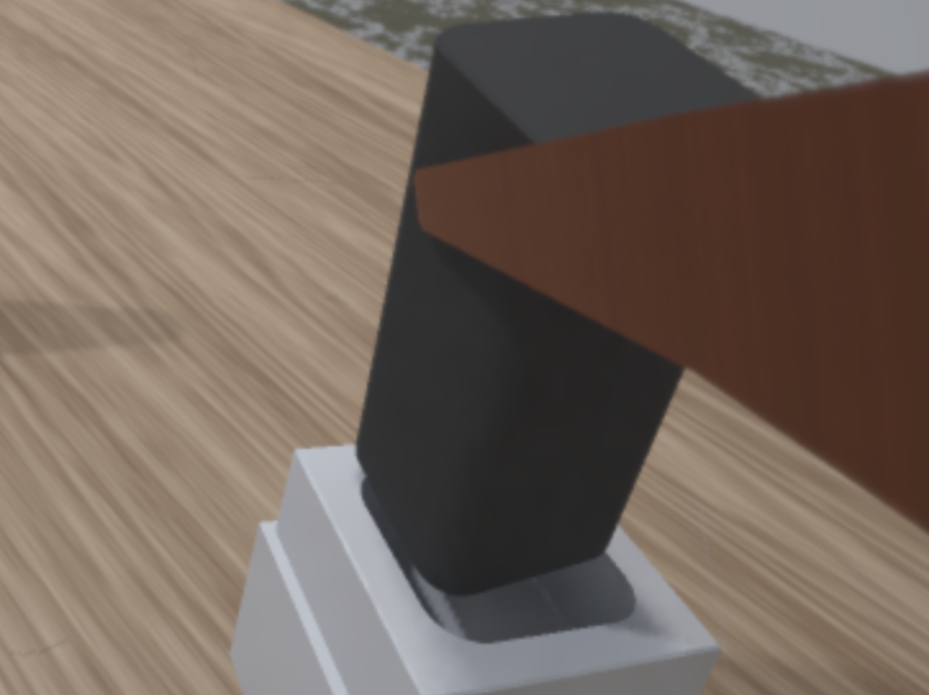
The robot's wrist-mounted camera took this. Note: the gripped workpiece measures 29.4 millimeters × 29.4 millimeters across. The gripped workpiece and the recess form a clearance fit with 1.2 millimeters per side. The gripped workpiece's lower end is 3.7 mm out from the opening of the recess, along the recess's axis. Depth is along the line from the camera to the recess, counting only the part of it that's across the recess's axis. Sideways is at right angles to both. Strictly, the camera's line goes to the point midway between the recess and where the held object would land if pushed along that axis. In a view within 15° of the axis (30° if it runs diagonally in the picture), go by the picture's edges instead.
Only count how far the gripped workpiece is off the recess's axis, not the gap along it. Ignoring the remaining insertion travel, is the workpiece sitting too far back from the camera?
Yes.

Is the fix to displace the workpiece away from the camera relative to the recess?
No

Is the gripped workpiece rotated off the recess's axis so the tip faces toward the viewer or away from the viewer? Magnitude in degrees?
11 degrees away

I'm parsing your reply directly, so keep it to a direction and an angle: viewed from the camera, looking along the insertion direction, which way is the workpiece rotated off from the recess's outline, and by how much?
counterclockwise 3°

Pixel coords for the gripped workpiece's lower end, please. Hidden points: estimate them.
[477, 491]

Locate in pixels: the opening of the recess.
[492, 539]

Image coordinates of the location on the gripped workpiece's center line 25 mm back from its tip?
[516, 364]

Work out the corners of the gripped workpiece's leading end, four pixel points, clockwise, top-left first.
[346, 437], [511, 400], [620, 549], [436, 604]

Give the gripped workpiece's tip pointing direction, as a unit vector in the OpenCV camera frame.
[-0.08, 0.83, 0.56]

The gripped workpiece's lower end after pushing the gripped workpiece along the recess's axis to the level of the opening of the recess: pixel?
[471, 511]
